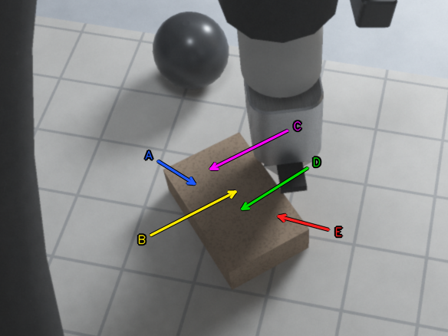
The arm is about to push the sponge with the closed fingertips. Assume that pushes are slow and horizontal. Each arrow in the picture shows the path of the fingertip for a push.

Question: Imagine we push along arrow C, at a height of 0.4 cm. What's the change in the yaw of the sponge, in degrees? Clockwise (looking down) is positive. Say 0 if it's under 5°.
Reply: -32
